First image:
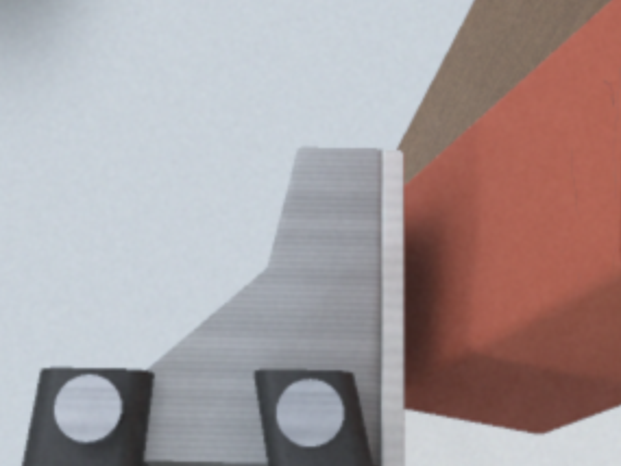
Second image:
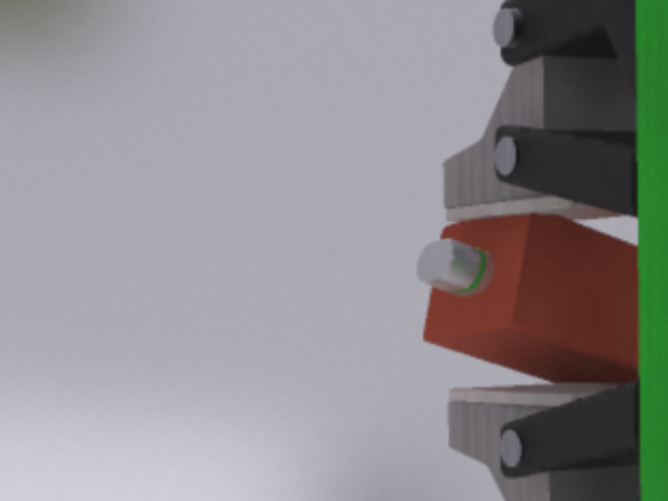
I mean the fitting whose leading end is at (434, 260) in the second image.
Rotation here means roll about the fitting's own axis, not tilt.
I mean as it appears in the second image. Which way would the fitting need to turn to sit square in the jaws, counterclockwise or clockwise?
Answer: clockwise

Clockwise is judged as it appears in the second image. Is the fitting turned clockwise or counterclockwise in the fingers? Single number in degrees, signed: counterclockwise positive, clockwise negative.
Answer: 5.8

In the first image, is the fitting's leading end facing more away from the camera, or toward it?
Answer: away

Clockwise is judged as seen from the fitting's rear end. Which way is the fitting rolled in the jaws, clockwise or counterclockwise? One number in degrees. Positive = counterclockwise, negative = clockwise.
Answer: -5.8
